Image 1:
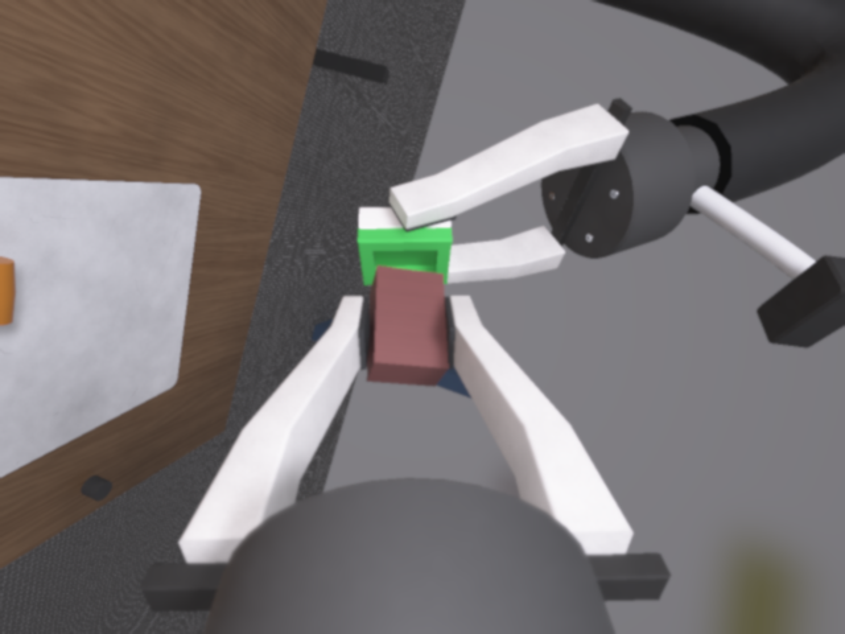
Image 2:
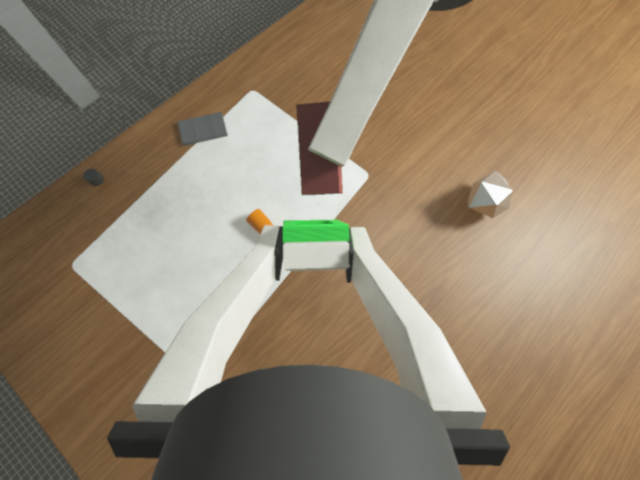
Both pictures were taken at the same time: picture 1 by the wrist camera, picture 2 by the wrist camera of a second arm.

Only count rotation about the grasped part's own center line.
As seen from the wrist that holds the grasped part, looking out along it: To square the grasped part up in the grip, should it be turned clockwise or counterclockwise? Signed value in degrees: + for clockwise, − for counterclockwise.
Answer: -13

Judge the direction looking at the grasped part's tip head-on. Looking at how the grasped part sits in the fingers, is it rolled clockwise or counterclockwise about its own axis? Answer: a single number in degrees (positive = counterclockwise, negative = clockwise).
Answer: 13

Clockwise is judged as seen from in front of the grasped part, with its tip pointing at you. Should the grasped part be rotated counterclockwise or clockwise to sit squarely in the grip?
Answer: Clockwise

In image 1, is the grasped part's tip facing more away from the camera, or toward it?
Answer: Away

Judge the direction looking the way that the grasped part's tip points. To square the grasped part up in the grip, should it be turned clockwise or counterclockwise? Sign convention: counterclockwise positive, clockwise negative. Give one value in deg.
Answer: 13
